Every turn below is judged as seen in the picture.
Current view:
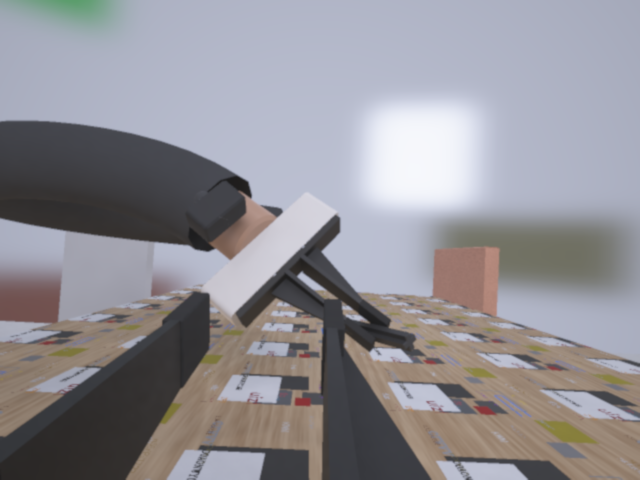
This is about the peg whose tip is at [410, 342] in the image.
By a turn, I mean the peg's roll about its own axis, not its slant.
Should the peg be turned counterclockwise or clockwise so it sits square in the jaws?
Counterclockwise

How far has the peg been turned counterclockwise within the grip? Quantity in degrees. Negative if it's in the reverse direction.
-15
